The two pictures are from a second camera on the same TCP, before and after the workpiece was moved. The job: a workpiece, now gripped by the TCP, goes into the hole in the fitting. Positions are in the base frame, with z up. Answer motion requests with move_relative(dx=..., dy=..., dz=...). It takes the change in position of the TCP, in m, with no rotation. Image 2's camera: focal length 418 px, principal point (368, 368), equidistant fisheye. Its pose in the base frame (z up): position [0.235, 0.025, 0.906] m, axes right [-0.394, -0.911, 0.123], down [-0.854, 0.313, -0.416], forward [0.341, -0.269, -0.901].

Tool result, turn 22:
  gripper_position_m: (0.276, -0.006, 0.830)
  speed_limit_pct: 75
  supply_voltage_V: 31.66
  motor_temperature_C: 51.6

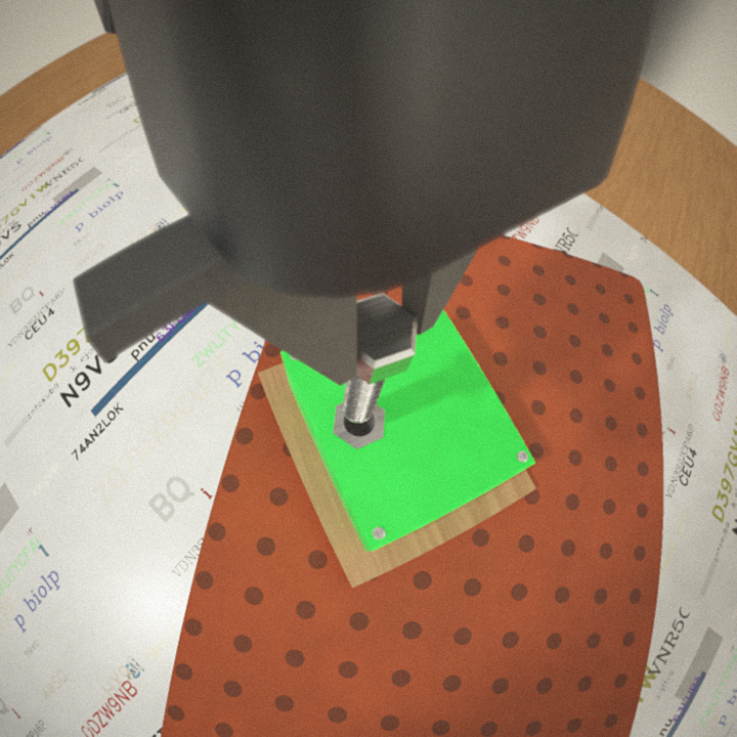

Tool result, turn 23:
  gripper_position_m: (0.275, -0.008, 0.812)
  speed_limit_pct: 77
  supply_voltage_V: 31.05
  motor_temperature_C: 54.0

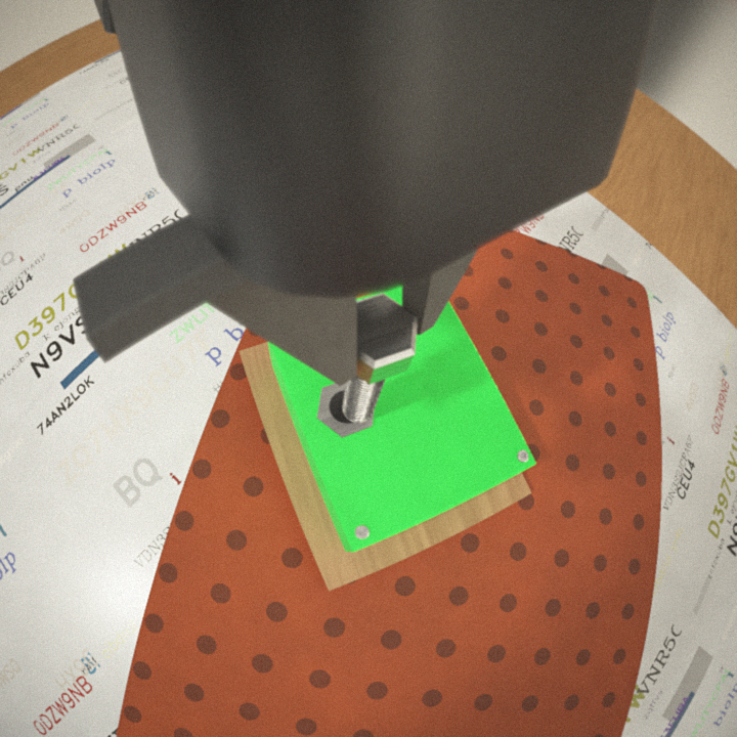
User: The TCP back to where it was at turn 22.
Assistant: move_relative(dx=0.001, dy=0.002, dz=0.018)
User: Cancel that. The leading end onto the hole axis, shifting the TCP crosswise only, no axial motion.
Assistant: move_relative(dx=0.002, dy=0.004, dz=0.000)
